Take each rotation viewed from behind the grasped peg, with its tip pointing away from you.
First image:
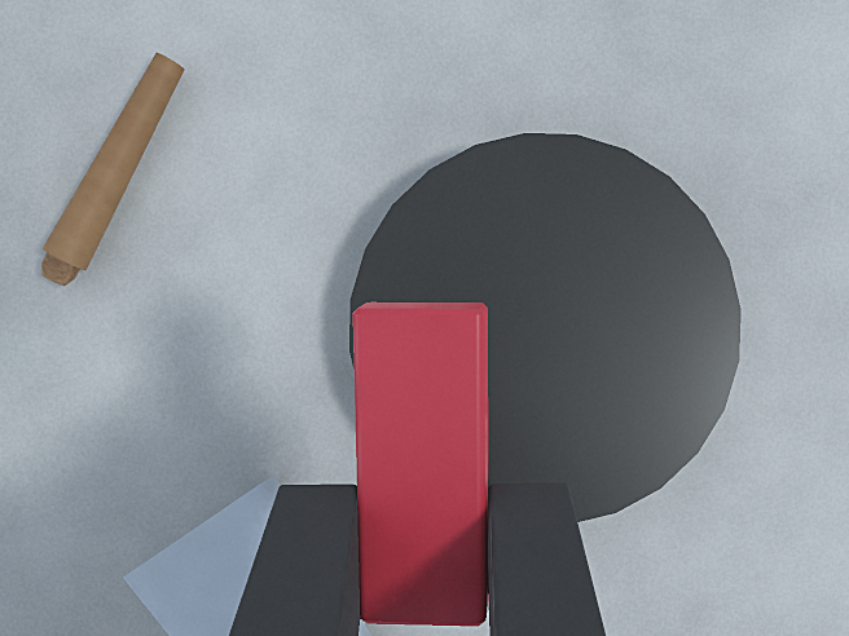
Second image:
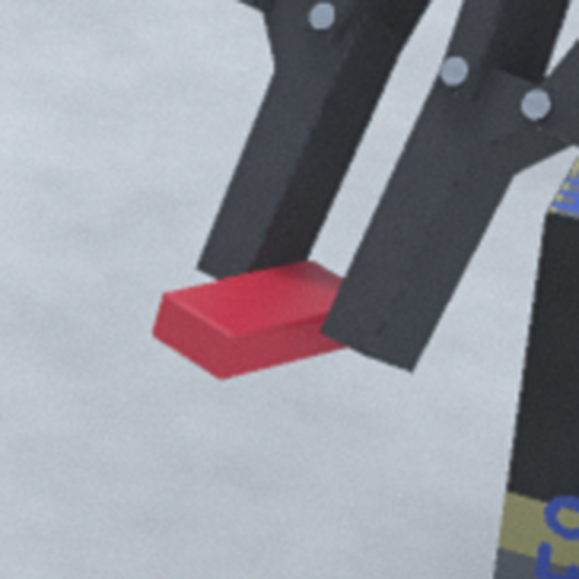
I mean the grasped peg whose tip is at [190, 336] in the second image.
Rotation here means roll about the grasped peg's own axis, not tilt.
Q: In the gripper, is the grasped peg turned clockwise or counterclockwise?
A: Counterclockwise
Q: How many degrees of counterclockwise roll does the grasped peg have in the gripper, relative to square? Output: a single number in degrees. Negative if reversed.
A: 4
